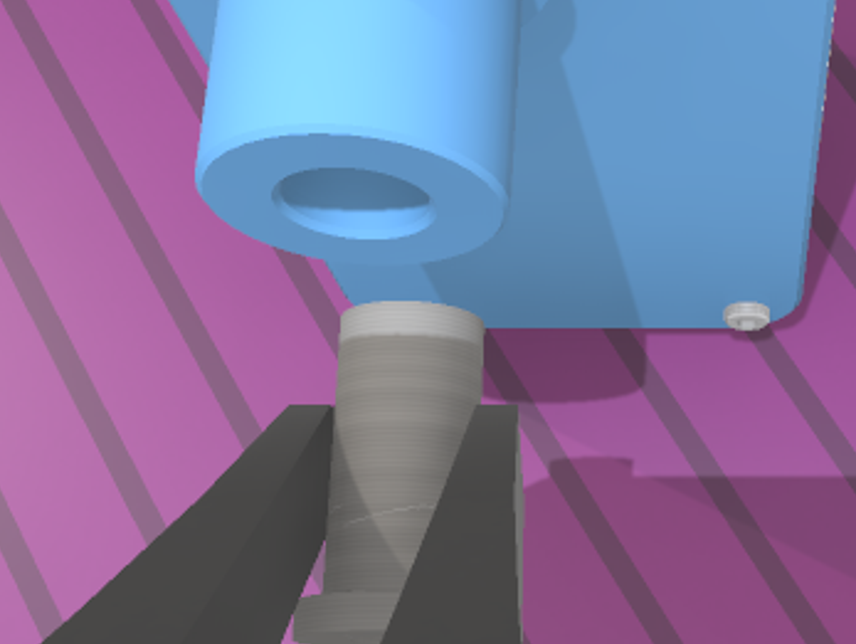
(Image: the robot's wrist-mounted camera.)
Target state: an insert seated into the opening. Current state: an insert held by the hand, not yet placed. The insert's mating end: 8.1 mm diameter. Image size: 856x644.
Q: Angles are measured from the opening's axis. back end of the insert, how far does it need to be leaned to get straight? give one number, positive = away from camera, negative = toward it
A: -4.3°

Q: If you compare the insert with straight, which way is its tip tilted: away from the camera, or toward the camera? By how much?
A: Toward the camera, 4.3 degrees
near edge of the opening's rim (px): (356, 172)
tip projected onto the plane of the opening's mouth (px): (422, 203)

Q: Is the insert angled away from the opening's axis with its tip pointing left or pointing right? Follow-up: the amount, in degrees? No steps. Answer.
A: 1.5 deg left
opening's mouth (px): (355, 205)
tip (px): (413, 322)
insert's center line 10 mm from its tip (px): (404, 494)
